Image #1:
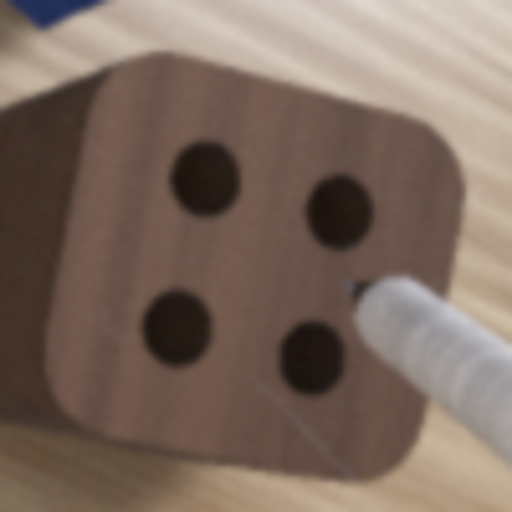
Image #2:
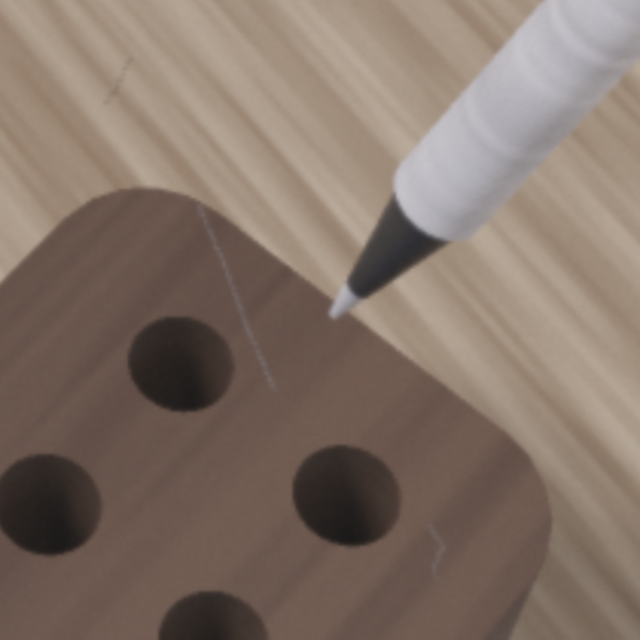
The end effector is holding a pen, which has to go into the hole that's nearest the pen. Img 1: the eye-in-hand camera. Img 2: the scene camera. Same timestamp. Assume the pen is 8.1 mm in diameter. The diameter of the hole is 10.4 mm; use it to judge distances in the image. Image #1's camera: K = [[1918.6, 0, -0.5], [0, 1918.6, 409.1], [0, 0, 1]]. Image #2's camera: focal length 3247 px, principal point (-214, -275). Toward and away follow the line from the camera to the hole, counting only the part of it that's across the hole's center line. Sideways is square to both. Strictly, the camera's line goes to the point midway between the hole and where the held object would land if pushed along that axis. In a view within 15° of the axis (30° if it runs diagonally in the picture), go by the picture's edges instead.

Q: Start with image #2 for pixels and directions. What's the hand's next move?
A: Tilt the pen's back end 16° left and 9° to the near side, pivoting on its leading end. Shift the pen 6 mm right and 4 mm to the far side. Then guide it straight in.

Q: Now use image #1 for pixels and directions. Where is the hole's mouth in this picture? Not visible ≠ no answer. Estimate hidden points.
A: (177, 328)

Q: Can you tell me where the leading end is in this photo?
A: (351, 284)

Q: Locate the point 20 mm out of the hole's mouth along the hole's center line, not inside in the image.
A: (241, 327)

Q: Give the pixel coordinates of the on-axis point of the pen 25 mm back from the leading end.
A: (408, 326)

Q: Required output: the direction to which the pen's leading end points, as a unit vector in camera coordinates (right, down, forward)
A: [-0.05, -0.24, 0.97]

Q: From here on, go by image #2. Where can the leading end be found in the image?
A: (334, 314)

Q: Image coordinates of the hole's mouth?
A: (346, 495)

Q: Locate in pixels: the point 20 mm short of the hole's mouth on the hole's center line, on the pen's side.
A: (377, 399)

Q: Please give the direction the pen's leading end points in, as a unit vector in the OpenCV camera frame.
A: [-0.32, 0.62, 0.72]

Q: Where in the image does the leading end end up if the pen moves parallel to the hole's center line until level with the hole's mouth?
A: (278, 510)

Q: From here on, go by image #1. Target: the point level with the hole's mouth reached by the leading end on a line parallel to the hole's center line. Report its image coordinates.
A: (211, 292)

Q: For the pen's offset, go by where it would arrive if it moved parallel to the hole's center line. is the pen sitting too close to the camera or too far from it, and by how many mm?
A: too far from the camera, 5 mm
